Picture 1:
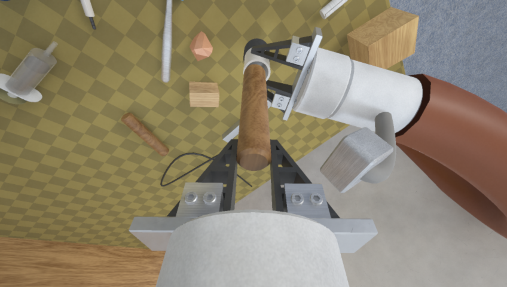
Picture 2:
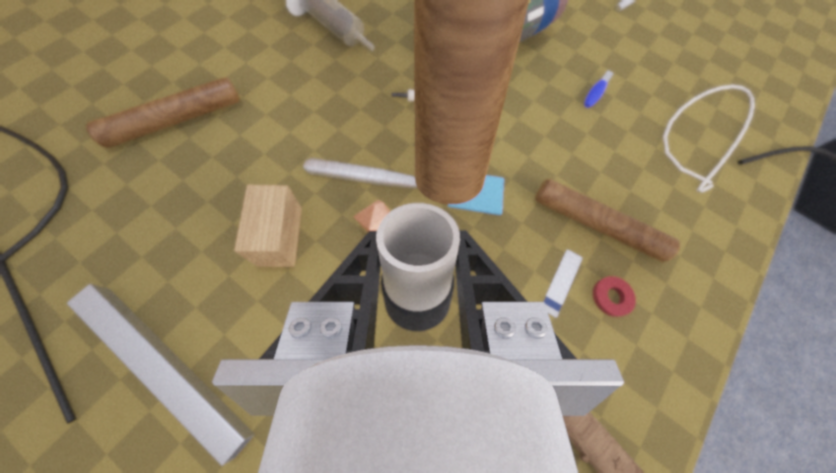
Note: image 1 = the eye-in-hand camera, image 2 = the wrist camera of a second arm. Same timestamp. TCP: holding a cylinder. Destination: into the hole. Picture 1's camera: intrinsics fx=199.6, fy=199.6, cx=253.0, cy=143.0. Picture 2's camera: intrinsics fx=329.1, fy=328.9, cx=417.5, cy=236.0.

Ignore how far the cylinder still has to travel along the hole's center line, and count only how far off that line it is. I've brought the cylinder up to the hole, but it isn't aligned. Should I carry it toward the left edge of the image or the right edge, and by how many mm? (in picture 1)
The right edge, 2.1 mm

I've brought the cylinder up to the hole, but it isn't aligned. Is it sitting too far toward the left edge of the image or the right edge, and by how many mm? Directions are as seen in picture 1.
The left edge, 2.1 mm

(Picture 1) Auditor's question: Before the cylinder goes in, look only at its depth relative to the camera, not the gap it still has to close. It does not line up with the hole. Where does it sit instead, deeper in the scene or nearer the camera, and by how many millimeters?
Nearer the camera, 9.1 mm
